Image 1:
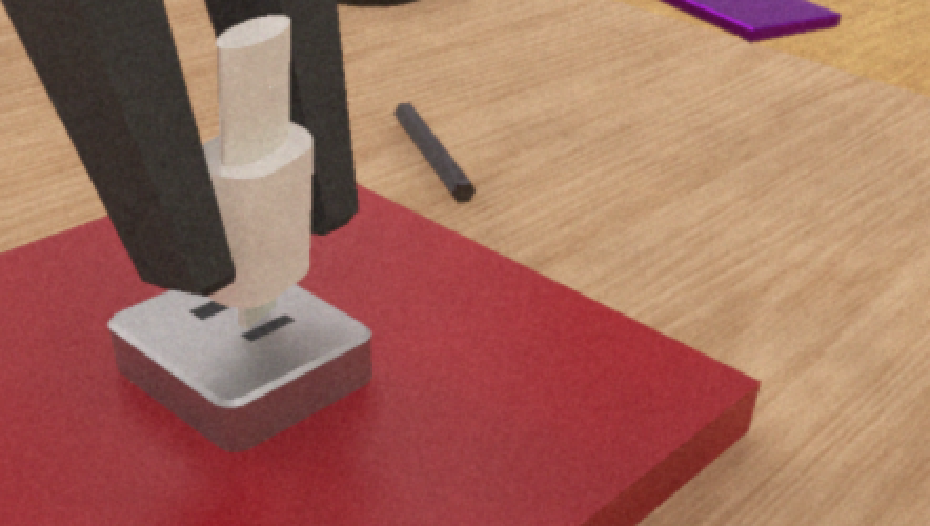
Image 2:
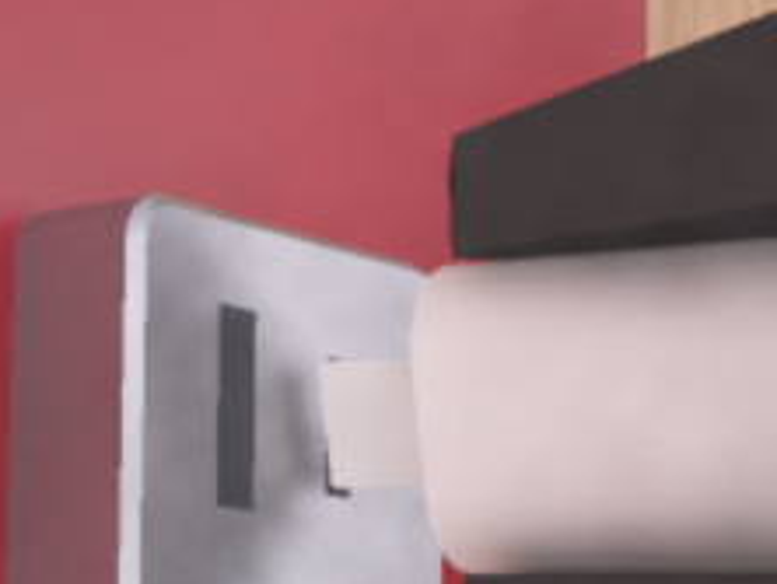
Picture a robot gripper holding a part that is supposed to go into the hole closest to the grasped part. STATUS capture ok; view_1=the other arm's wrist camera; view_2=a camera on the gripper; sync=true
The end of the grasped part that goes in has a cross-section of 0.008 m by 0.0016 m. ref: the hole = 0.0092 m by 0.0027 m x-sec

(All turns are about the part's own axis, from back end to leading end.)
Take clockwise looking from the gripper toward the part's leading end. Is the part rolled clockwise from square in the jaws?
No
